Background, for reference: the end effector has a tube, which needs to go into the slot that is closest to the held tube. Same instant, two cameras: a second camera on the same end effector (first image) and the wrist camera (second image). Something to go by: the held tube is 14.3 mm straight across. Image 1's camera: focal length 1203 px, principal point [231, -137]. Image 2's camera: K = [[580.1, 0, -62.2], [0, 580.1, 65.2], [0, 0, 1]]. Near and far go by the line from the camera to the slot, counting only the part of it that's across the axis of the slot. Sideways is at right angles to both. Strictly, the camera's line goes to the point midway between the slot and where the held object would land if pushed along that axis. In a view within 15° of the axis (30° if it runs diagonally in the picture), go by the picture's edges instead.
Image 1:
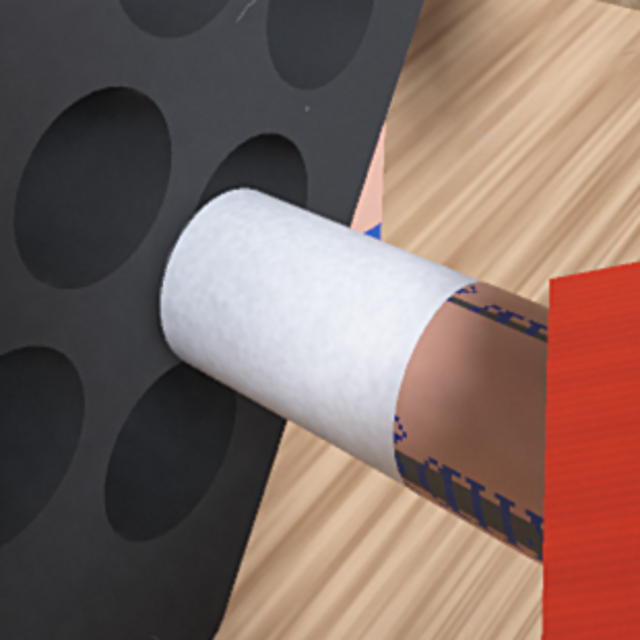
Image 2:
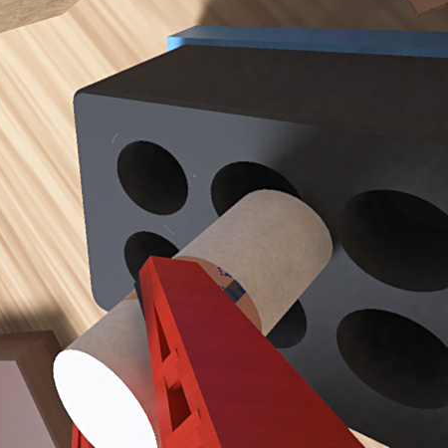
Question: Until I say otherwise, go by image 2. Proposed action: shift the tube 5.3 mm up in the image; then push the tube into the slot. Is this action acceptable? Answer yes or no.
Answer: No. Swing the tube's back end 3° toward the camera, pivoting on its tip. Then make that move, and slide it straight in.

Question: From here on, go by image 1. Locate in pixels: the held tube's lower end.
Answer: [217, 272]

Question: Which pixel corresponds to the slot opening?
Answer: [251, 220]

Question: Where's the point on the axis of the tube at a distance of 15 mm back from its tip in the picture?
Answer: [361, 341]

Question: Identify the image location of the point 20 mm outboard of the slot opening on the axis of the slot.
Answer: [453, 314]

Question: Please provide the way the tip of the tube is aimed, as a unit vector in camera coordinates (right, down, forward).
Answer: [-0.71, -0.10, 0.70]

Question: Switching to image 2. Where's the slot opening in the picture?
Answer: [255, 204]

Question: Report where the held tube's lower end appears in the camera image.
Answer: [284, 229]

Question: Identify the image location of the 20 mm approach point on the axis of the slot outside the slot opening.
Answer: [193, 257]

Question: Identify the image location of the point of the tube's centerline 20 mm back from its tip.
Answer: [219, 292]

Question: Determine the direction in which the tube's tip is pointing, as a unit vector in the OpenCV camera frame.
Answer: [0.78, -0.29, 0.55]

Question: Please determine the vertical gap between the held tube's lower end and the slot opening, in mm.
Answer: 0.5 mm

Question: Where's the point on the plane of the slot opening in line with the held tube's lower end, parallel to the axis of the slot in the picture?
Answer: [285, 227]

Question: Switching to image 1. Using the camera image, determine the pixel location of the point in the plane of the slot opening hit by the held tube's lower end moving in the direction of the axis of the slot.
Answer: [213, 269]
